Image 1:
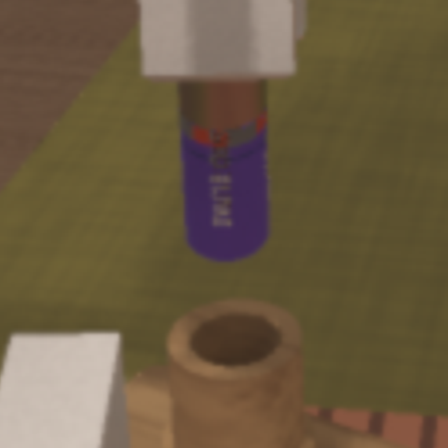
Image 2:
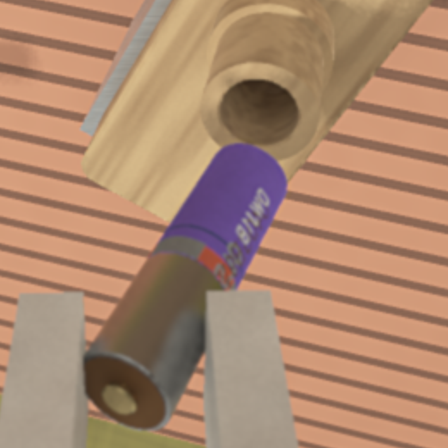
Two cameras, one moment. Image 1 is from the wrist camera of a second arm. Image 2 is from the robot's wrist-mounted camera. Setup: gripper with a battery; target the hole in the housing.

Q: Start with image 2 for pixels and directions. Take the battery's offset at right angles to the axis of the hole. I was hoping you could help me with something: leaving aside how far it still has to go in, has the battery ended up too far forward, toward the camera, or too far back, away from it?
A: forward

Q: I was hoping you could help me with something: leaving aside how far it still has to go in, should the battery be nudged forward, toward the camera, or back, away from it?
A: back

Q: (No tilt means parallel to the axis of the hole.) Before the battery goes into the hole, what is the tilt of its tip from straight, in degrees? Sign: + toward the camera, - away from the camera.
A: +3°

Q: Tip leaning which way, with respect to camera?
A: Toward the camera.

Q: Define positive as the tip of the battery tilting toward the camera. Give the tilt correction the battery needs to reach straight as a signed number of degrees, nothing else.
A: -3

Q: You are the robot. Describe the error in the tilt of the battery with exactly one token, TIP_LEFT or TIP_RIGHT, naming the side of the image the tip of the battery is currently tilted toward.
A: TIP_RIGHT

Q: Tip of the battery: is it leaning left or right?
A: Right.

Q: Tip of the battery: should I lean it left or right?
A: Left.
